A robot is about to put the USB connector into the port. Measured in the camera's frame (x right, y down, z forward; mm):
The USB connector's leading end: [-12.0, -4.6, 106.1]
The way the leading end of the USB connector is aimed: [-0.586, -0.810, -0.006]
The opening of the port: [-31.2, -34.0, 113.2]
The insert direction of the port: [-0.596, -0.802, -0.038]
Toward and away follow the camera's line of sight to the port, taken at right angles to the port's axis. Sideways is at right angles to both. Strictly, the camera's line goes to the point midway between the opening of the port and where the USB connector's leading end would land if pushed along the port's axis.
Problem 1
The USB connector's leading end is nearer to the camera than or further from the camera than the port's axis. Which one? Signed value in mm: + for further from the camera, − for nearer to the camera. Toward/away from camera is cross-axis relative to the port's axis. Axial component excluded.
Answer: -8.3
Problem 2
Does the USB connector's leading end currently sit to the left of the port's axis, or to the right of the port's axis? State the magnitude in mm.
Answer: 2.5 mm left
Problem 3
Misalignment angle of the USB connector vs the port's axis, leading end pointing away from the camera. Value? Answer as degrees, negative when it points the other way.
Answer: 1.8
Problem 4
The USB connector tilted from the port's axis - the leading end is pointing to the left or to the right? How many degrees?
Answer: 0.9° right
